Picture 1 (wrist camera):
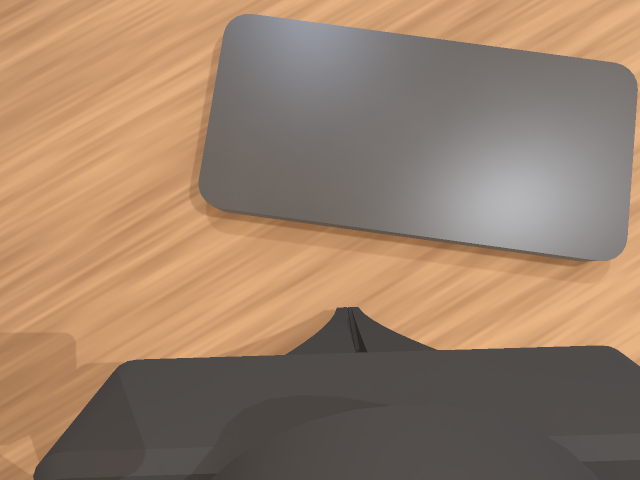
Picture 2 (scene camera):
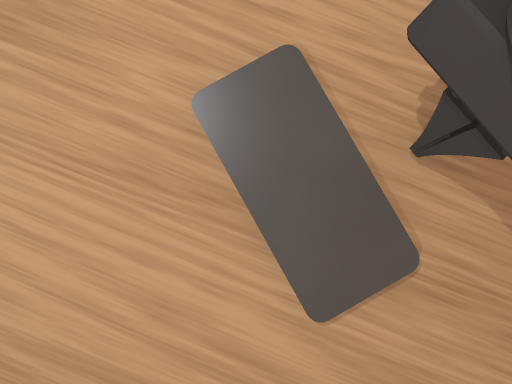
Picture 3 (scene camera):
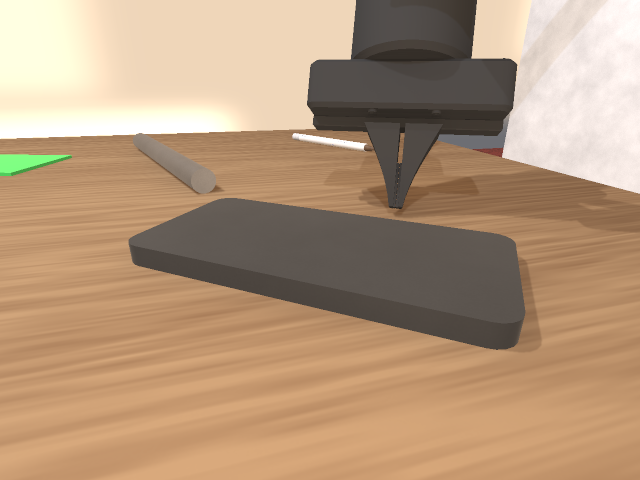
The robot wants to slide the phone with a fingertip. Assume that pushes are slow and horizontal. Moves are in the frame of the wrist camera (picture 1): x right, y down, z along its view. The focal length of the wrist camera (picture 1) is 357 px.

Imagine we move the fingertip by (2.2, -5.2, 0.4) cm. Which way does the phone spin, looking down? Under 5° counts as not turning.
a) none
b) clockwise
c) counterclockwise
a

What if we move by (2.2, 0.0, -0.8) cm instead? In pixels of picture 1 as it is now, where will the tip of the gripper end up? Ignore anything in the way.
(413, 320)
